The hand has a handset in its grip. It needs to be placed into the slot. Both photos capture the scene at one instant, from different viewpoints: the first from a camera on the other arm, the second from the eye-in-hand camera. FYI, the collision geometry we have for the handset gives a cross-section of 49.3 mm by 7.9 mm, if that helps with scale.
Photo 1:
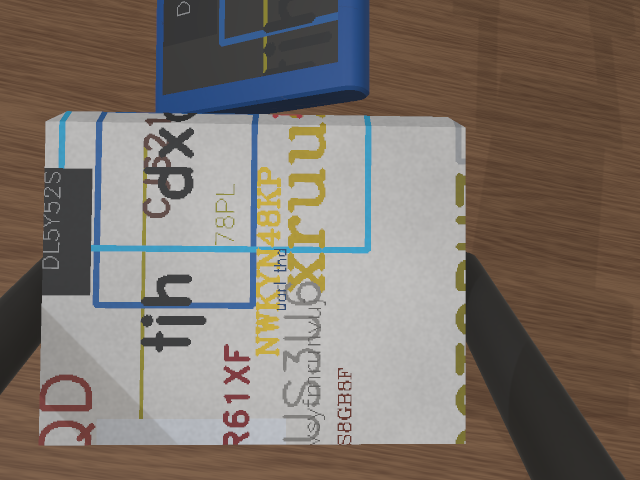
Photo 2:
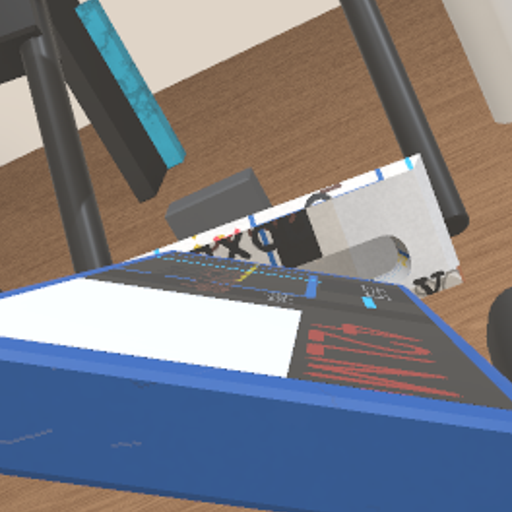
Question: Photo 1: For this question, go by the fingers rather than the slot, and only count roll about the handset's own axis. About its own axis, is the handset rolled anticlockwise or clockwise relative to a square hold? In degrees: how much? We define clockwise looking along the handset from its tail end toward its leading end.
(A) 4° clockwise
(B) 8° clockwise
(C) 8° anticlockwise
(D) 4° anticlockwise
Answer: B
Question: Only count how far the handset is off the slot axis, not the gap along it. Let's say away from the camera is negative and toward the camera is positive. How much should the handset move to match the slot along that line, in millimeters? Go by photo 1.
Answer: -2.0 mm
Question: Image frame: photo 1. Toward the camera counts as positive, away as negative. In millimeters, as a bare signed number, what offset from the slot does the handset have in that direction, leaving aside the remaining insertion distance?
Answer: 2.0
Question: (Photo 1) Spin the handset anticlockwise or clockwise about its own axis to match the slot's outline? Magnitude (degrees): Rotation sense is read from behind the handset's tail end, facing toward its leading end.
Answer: anticlockwise, 29°
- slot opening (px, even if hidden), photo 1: [259, 133]
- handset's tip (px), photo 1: [253, 110]
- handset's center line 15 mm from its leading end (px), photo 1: [253, 37]
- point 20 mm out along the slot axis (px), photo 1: [260, 37]
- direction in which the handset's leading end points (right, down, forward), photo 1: [0.00, 1.00, -0.04]
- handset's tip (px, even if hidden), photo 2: [285, 287]
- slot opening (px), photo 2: [285, 298]
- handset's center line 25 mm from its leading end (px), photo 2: [279, 299]
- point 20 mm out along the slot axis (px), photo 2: [279, 307]
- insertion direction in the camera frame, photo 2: [-0.04, -0.05, 1.00]
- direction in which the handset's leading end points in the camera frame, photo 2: [-0.05, -0.05, 1.00]
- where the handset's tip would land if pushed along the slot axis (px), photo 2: [286, 286]
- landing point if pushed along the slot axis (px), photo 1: [253, 131]
